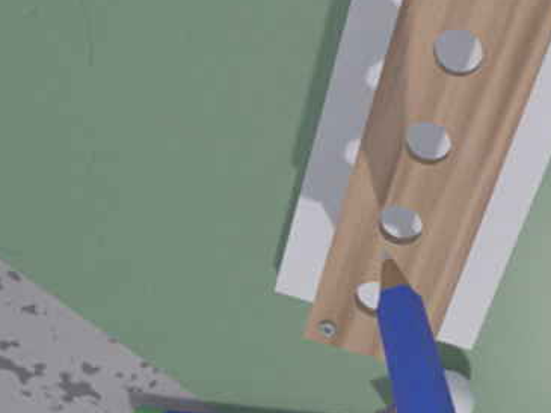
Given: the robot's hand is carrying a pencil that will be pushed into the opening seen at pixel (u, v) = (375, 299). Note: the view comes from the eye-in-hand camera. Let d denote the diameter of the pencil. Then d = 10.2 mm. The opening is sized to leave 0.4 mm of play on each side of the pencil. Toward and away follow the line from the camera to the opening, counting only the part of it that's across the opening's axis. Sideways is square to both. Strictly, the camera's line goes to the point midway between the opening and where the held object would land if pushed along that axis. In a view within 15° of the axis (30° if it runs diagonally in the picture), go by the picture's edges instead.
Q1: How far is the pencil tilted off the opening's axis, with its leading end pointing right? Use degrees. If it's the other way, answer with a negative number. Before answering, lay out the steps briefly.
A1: Leading end at [385, 252]
50 mm back along its center line: [418, 380]
If it were straight, that would be at [339, 380]
The difference has a component of 74.4 px right
At about 5.38 px/mm, that's 74.4 / 5.38 = 13.8 mm
Its back end leans asin(13.8 / 50) = 16° that way, so its leading end points left
Final answer: -16
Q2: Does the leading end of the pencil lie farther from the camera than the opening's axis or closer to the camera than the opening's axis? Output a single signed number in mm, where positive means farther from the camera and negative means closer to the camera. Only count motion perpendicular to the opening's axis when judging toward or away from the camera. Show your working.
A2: Leading end at [385, 252], opening at [375, 299]
Gap along the axis ≈ 10.0 mm
Pushed straight in, it lands at [392, 233]
Its miss has a component of 68.7 px closer to the camera
Scale that way ≈ 3.34 px/mm
Offset = 68.7 / 3.34 = 20.6 mm
Final answer: -20.6
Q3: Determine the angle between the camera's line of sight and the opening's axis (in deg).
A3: 34
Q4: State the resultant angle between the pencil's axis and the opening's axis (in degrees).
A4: 17
